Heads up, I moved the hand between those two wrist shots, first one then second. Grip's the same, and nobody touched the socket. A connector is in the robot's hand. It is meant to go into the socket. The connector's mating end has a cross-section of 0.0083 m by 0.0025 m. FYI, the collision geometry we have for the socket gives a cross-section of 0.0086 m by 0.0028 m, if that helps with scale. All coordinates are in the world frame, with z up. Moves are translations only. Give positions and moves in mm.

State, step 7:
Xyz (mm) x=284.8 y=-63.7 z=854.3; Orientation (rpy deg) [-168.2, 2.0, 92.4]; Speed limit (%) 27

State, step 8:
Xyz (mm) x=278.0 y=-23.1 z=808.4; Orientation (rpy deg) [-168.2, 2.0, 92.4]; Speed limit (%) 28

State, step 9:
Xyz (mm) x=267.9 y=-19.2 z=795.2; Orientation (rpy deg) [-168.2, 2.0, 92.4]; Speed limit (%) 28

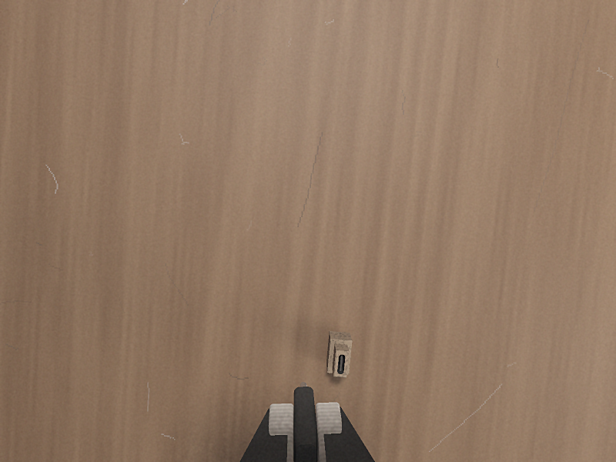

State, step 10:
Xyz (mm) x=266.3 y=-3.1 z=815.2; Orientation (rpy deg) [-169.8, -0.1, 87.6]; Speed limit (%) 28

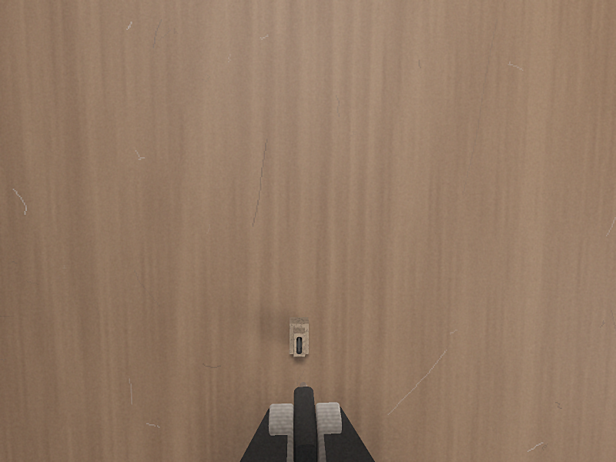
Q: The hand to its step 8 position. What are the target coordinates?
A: x=278.0 y=-23.1 z=808.4

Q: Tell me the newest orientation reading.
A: [-169.8, -0.1, 87.6]

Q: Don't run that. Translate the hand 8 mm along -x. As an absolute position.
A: x=258.3 y=-3.1 z=815.2
